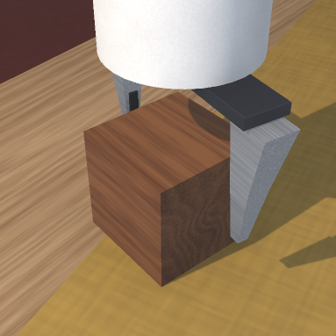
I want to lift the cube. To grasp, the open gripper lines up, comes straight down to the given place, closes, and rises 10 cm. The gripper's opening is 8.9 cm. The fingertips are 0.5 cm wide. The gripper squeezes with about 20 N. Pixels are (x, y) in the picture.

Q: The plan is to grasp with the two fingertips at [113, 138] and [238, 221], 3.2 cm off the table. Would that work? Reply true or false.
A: true
